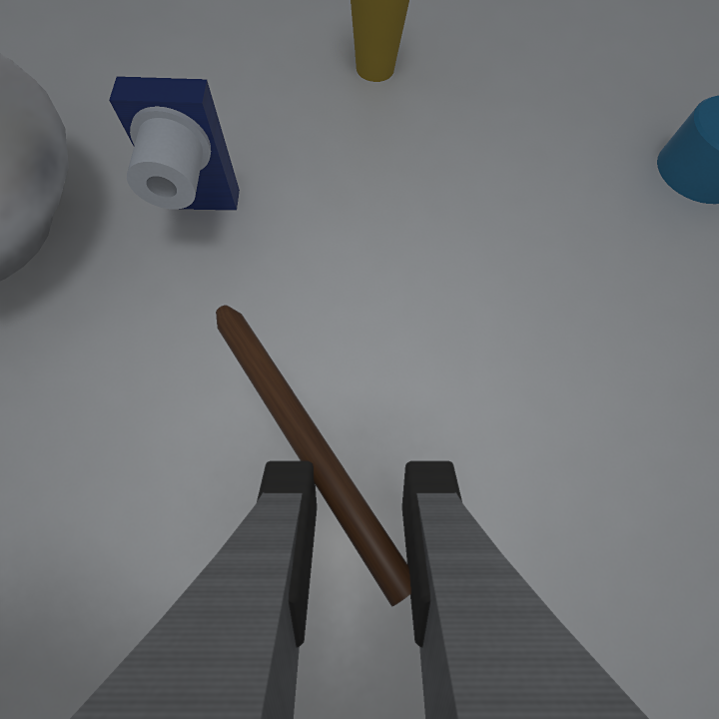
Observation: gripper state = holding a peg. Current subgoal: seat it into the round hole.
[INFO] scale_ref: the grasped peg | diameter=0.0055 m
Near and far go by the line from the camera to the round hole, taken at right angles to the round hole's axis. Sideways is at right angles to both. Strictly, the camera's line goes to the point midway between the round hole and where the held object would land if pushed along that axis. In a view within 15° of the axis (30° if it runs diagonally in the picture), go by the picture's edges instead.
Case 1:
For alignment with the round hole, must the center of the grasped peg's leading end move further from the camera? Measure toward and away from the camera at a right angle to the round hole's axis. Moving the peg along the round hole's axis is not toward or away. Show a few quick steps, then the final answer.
Tip at [222, 310], round hole at [161, 187]
Gap along the axis ≈ 45.5 mm
Pushed straight in, it lands at [245, 144]
Its miss has a component of 67.2 px nearer to the camera
Scale that way ≈ 2.84 px/mm
Offset = 67.2 / 2.84 = 23.7 mm
=> yes
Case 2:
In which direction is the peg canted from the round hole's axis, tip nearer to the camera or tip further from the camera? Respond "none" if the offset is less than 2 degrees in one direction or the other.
further
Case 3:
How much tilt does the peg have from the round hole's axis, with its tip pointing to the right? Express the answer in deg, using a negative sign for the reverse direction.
-30
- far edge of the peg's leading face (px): [222, 314]
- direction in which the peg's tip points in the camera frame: [-0.57, -0.75, 0.34]
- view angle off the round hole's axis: 50 degrees
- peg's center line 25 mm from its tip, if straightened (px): [205, 433]
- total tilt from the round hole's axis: 34 degrees
